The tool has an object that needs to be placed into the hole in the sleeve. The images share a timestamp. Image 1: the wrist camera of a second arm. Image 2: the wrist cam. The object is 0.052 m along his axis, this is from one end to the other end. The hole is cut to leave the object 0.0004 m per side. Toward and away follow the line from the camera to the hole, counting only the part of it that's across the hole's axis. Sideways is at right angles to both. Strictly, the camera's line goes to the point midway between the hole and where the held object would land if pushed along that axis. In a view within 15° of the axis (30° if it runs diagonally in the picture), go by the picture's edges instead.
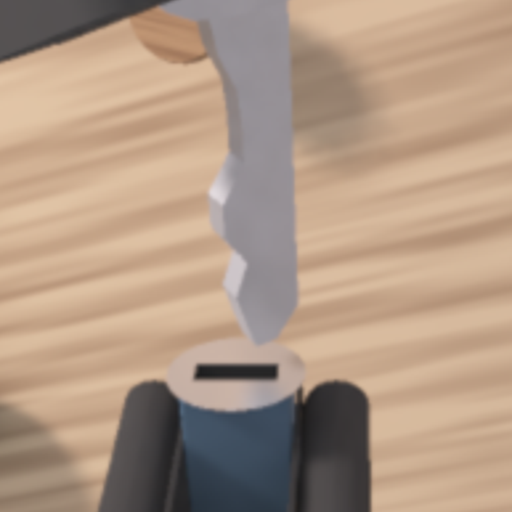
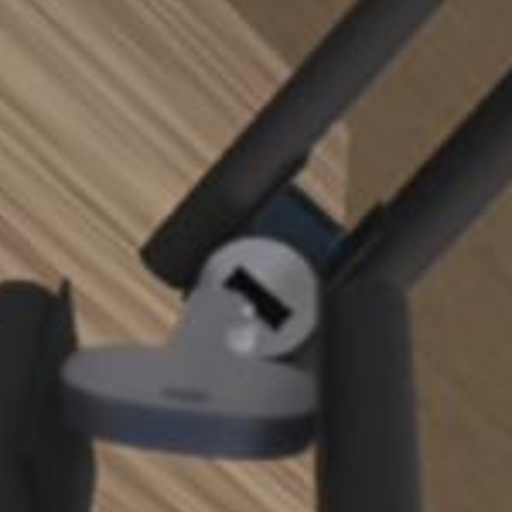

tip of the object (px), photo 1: (260, 336)
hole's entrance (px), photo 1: (236, 372)
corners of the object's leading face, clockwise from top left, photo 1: (243, 333), (263, 326), (276, 338), (256, 346)
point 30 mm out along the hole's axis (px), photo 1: (214, 53)
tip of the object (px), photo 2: (227, 303)
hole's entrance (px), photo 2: (257, 298)
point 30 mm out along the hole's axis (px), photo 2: (213, 391)
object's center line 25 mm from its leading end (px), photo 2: (208, 353)
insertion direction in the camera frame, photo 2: [0.10, -0.34, 0.93]
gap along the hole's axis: 3.1 mm
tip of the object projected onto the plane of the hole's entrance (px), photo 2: (231, 295)
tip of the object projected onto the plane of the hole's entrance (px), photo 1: (261, 364)

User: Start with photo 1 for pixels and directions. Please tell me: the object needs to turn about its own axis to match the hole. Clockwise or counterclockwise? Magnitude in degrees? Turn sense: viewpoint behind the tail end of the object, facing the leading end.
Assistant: 34° clockwise

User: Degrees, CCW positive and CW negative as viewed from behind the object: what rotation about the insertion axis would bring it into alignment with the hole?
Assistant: -34°

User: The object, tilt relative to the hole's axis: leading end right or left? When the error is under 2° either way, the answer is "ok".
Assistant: ok

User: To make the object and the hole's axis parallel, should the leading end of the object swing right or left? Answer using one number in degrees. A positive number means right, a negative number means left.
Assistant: 0

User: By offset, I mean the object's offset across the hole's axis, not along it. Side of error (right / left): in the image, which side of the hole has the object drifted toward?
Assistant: Right

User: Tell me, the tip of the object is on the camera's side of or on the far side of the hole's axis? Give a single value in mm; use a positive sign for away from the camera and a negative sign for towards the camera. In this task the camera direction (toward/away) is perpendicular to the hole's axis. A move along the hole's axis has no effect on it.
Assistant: 1.4

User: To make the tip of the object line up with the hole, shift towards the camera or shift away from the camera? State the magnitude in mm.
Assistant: 1.4 mm towards

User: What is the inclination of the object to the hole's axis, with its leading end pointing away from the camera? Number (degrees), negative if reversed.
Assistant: 7

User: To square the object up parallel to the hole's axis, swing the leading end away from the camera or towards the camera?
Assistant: towards

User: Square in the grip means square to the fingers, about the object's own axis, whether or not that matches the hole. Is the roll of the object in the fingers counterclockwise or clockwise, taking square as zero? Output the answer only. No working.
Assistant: clockwise
